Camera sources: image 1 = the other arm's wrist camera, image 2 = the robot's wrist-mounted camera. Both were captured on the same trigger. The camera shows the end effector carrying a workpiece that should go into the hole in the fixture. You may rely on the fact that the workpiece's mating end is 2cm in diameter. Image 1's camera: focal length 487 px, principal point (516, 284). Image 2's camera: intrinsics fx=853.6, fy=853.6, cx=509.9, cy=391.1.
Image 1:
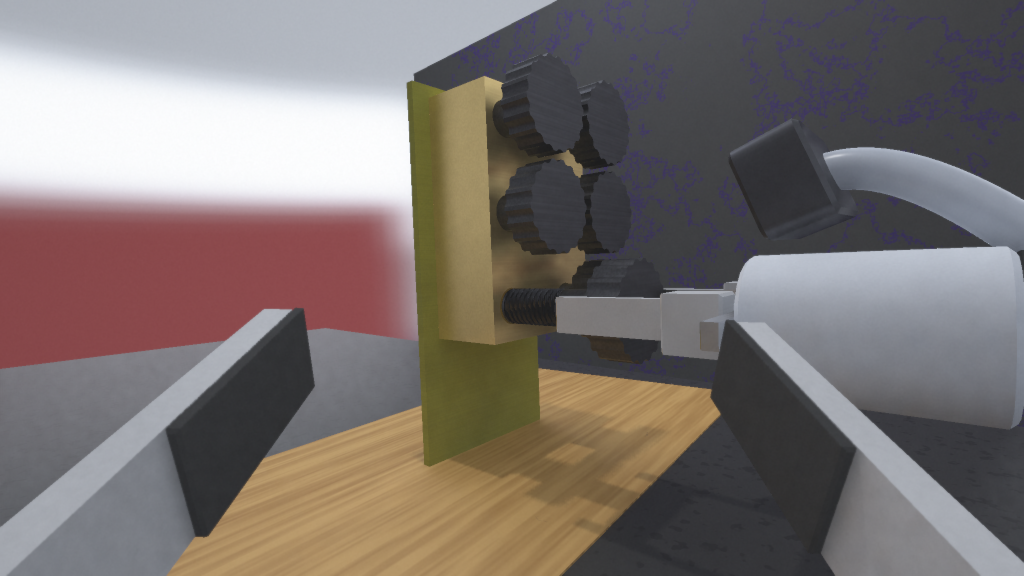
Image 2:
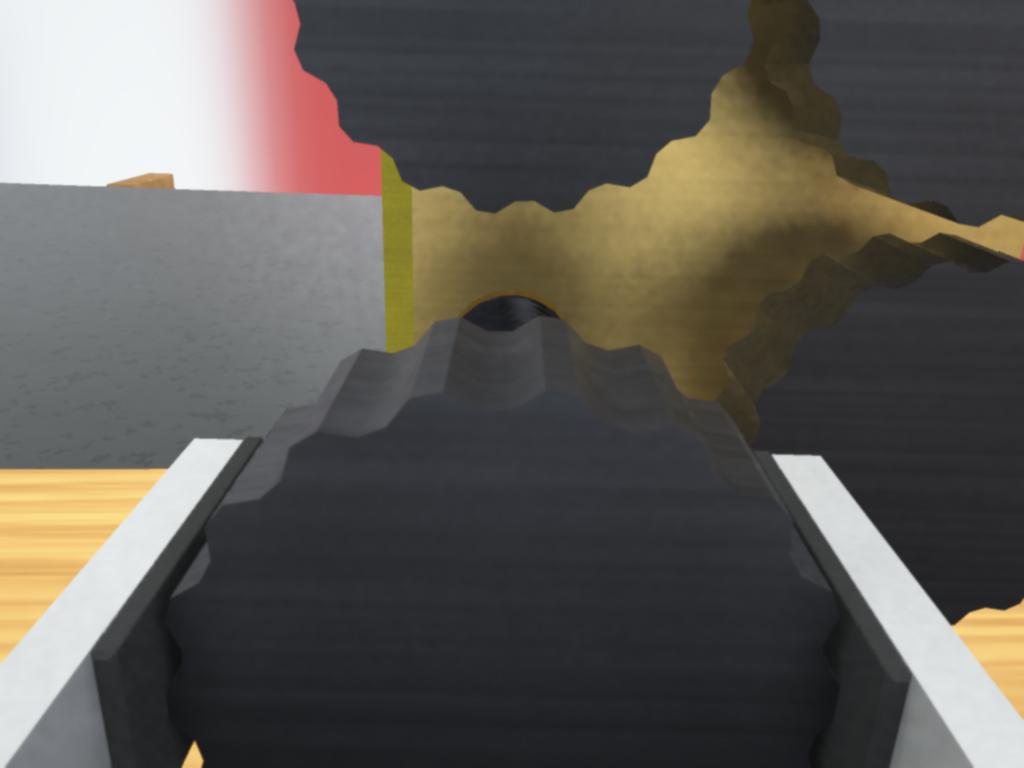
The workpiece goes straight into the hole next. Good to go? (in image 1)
Yes. It's lined up and straight, so slide it straight in.
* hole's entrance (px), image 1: (512, 305)
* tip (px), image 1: (512, 305)
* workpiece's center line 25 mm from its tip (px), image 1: (548, 307)
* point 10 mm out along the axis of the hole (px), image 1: (526, 306)
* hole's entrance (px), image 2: (511, 353)
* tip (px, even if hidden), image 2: (511, 353)
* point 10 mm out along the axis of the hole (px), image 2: (510, 375)
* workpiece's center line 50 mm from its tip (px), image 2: (507, 510)
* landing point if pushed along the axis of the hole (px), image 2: (511, 353)
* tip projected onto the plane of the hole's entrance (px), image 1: (512, 305)
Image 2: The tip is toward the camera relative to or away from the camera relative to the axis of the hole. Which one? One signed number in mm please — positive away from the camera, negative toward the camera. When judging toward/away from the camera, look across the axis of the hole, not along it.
0
